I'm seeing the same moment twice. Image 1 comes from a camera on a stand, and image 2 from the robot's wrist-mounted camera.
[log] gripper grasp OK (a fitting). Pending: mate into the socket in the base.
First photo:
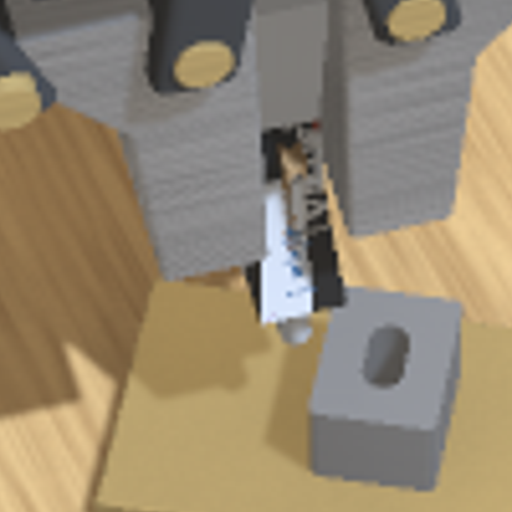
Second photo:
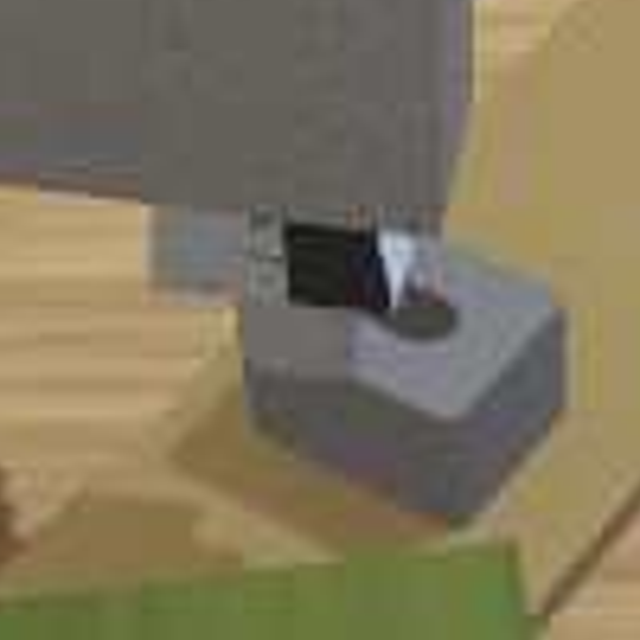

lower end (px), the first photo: (290,319)
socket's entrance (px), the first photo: (386,356)
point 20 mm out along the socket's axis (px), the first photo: (385,206)
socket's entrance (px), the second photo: (400,306)
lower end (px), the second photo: (302,355)
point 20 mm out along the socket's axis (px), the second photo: (376,1)
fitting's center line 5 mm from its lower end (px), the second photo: (293,286)
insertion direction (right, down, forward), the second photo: [0.03, 0.65, 0.76]
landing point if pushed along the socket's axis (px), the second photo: (308,403)
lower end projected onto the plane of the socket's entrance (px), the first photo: (291,344)

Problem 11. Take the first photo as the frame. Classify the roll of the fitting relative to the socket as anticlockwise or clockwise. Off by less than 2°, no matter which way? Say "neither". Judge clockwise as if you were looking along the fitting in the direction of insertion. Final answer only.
anticlockwise

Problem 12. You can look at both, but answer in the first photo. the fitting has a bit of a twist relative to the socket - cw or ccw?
ccw

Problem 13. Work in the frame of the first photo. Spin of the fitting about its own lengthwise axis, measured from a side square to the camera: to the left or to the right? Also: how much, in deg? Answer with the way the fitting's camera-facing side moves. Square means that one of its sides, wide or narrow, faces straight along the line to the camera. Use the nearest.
12° right

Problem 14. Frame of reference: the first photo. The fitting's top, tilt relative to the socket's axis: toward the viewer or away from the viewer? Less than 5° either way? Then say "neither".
neither

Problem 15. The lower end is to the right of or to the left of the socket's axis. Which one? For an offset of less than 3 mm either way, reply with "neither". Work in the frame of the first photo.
left

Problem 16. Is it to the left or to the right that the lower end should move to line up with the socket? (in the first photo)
right

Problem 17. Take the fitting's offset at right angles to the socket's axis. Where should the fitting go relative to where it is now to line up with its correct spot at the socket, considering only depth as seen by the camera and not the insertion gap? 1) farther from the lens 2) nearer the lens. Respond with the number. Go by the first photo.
2

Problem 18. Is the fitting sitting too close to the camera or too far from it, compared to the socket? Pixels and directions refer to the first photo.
Too far

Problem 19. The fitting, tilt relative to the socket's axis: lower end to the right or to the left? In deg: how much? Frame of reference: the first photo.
1° right

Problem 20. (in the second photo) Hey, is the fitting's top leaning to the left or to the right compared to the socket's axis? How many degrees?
0°

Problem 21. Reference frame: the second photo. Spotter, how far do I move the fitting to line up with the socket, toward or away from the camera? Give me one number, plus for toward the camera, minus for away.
-6.4 mm

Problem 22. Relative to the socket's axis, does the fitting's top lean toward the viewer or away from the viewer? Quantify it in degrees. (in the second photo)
2° toward
